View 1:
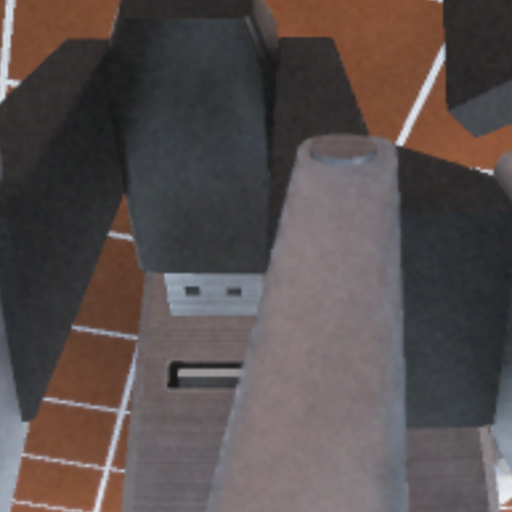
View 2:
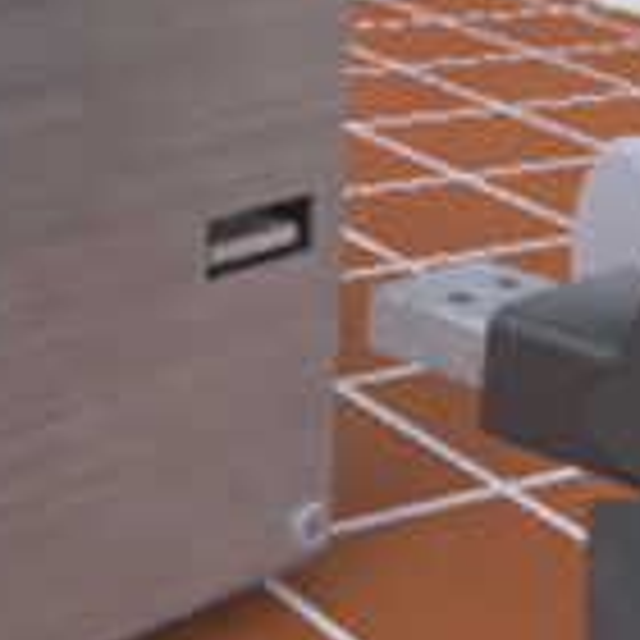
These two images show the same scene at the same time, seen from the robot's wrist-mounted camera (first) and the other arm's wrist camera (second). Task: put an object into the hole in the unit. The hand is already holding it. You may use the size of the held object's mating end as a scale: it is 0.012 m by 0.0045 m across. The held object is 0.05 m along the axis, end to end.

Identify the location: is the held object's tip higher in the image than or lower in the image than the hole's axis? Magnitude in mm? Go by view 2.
Lower, 0.9 mm
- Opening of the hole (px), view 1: [209, 375]
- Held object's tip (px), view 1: [217, 303]
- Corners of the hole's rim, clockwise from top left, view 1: [169, 361], [251, 361], [250, 389], [167, 388]
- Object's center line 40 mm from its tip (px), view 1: [193, 73]
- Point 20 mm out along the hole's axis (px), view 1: [198, 295]
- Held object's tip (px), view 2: [420, 301]
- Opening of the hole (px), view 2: [260, 235]
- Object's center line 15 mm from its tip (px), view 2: [587, 356]
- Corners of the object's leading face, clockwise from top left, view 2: [368, 287], [473, 255], [468, 313], [364, 349]
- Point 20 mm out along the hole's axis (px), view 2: [458, 300]
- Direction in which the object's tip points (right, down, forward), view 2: [-0.77, -0.36, 0.54]
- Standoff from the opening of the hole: 18.3 mm
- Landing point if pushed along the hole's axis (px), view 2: [239, 241]
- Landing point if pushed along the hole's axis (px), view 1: [225, 375]

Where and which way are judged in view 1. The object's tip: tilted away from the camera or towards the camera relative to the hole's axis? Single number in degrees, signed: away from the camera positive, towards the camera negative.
0
